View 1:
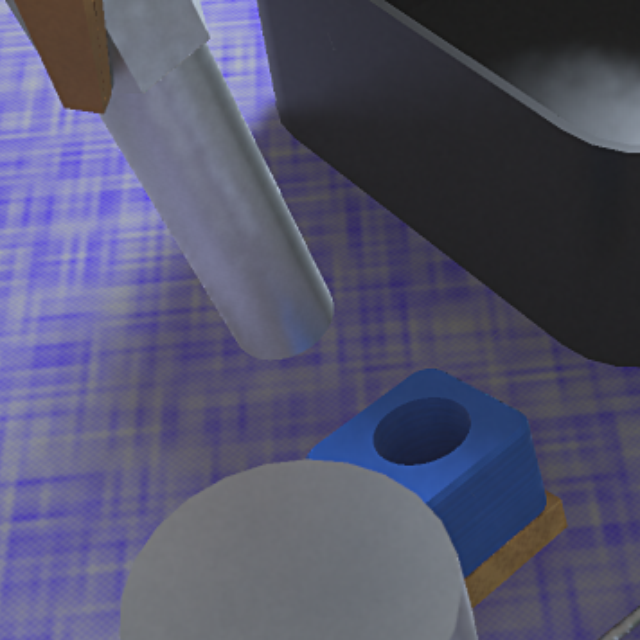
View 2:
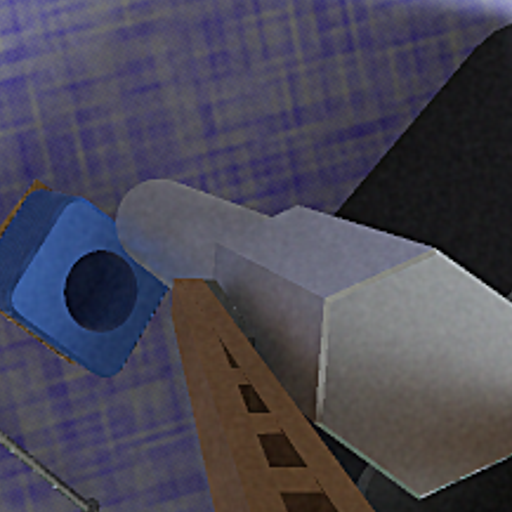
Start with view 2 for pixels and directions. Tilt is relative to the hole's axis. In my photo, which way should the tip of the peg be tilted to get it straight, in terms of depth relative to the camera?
Toward the camera

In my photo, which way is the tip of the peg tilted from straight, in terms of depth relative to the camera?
Away from the camera

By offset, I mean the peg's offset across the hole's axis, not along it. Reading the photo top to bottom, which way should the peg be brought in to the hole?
Toward the bottom

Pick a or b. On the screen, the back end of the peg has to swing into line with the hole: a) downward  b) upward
b
